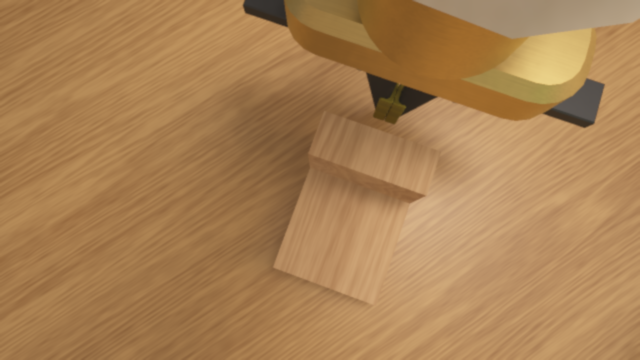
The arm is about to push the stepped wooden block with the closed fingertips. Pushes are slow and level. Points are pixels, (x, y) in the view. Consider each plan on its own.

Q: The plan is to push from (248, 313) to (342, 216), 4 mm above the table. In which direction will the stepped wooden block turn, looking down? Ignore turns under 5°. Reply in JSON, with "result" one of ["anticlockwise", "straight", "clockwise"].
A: {"result": "straight"}

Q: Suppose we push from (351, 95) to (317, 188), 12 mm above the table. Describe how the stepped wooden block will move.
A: It slides, and turns counterclockwise by about 30° (seen from above).

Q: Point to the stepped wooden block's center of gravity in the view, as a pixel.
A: (357, 192)
